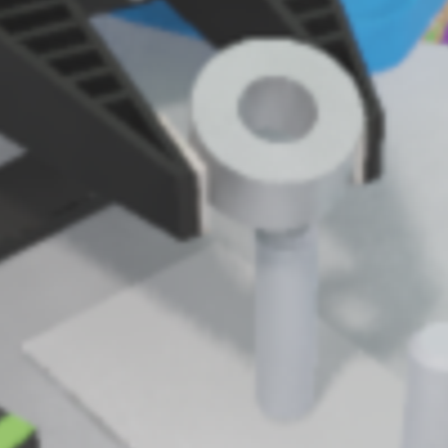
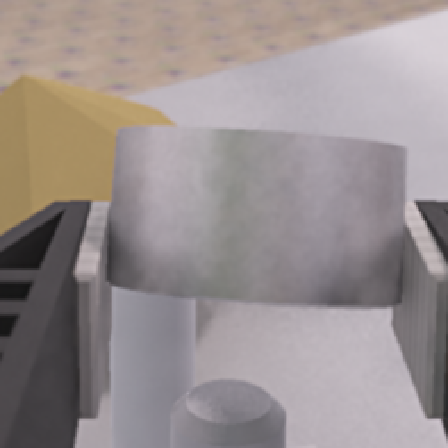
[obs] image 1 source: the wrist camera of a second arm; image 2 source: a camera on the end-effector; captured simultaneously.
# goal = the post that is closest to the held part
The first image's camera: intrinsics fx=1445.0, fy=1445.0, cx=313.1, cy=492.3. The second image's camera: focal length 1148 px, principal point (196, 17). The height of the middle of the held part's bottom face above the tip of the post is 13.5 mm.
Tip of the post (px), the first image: (286, 224)
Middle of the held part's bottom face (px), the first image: (269, 161)
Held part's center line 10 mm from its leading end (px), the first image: (274, 128)
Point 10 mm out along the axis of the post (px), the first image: (286, 181)
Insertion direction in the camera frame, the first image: [-0.02, 0.67, 0.75]
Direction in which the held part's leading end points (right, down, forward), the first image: [-0.12, 0.37, 0.92]
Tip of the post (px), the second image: (228, 400)
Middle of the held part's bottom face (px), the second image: (252, 292)
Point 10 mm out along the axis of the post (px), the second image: (228, 312)
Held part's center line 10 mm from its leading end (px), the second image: (258, 193)
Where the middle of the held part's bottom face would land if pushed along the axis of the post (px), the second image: (250, 414)
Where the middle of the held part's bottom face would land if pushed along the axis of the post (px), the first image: (269, 220)
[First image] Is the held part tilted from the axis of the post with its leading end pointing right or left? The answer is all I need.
Left
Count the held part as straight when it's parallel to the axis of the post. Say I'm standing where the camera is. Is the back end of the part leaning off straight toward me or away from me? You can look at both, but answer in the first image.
Toward
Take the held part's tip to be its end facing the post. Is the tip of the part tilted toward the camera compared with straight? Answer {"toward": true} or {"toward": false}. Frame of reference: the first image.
{"toward": false}
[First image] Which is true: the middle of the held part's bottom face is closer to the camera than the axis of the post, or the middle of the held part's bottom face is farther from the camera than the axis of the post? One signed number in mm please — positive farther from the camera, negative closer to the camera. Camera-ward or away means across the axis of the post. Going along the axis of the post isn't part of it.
1.3
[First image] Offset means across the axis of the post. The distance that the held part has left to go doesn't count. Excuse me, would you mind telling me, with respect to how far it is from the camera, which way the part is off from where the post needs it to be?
Too far from the camera
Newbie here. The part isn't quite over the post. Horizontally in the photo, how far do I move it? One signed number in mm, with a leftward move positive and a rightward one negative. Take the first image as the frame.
-3.3 mm
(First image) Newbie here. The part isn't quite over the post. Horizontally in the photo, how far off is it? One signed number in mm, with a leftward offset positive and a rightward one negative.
+3.3 mm
